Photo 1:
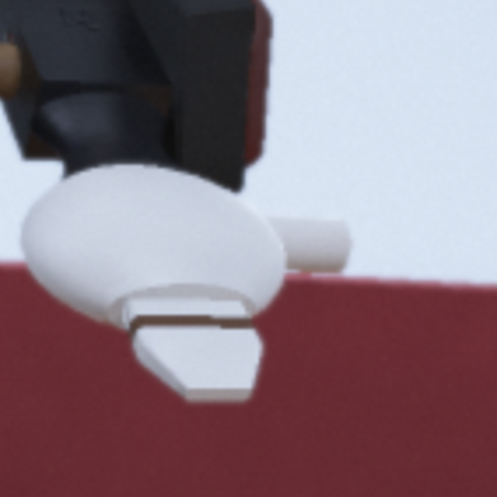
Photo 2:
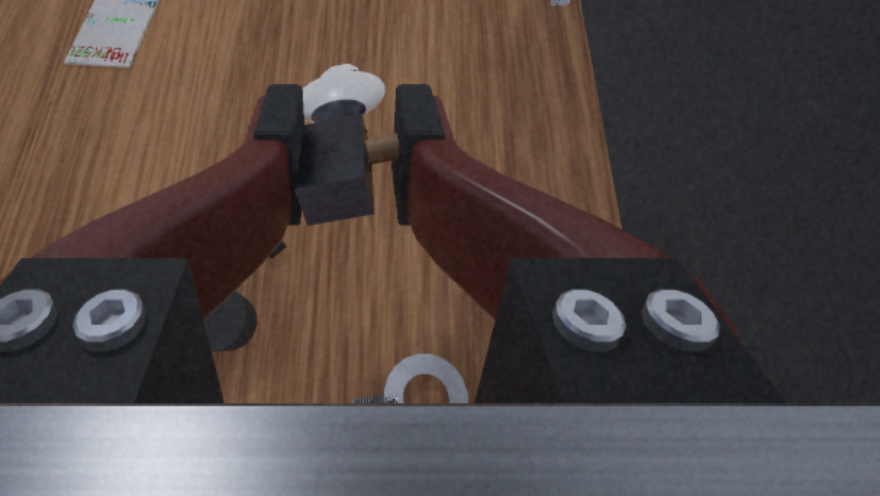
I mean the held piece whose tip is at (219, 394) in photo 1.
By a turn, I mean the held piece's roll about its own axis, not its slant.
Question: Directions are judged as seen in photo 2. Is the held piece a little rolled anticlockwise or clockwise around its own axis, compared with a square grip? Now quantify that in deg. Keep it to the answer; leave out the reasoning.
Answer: 13° anticlockwise
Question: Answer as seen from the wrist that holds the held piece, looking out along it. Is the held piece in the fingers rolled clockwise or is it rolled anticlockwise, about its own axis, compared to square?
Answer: anticlockwise
